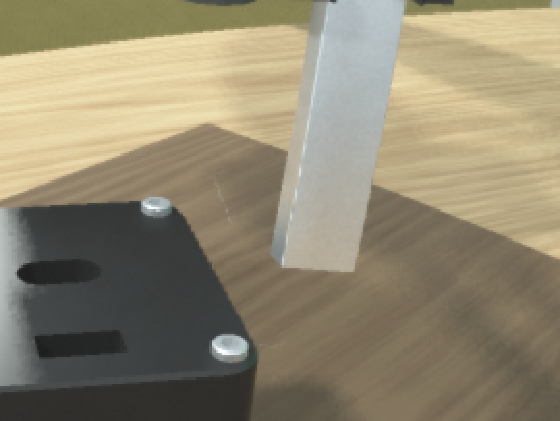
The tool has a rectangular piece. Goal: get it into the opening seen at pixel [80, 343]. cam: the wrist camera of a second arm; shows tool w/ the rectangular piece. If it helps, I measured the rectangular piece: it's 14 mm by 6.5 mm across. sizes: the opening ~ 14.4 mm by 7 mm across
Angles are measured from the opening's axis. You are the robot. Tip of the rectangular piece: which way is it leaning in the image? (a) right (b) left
b
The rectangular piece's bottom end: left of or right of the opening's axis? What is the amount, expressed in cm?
right, 3.8 cm
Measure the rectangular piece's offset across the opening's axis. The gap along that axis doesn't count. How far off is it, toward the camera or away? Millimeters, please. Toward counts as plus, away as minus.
-21 mm
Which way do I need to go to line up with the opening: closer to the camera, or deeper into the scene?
Closer to the camera.
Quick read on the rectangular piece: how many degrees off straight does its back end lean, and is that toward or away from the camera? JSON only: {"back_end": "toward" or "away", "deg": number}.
{"back_end": "away", "deg": 9}
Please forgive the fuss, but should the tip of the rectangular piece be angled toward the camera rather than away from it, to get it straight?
No
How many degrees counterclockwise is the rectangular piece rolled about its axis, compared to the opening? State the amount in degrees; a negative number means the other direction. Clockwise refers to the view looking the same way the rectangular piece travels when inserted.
0
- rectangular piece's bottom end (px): (312, 262)
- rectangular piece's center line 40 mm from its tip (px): (353, 36)
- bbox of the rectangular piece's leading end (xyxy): [269, 253, 355, 272]
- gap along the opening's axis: 0.8 cm
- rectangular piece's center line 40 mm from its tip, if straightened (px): (337, 41)
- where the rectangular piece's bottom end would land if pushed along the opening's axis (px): (307, 300)
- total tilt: 11°
